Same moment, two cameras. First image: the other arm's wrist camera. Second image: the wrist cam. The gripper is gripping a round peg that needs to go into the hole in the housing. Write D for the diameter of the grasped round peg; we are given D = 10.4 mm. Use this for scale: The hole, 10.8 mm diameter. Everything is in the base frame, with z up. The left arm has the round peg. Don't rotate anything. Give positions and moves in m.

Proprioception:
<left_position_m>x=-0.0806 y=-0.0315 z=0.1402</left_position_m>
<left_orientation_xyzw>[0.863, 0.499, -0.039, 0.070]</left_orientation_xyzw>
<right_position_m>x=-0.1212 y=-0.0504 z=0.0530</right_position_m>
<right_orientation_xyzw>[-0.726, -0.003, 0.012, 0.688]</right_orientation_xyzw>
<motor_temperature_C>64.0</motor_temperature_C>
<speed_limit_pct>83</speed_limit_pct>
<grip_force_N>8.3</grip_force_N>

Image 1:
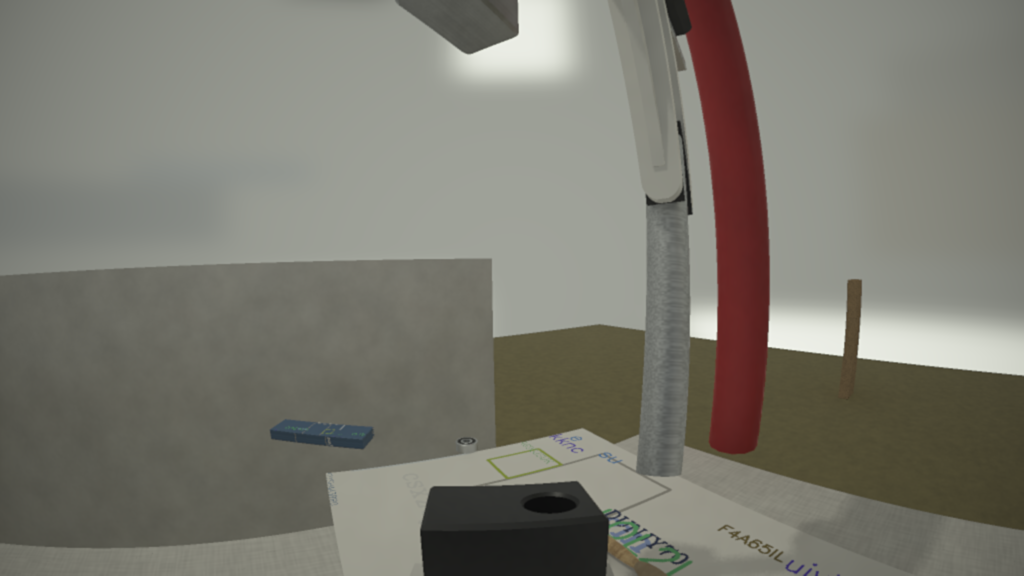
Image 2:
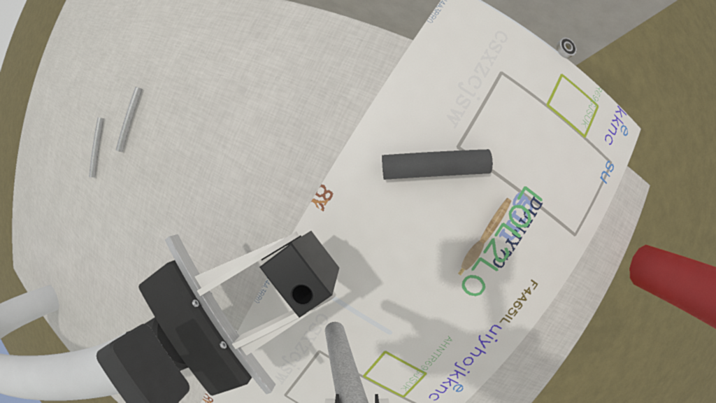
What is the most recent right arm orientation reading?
[-0.726, -0.003, 0.012, 0.688]
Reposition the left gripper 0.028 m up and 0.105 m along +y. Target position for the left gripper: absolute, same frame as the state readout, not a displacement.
x=-0.0806 y=0.0735 z=0.1682
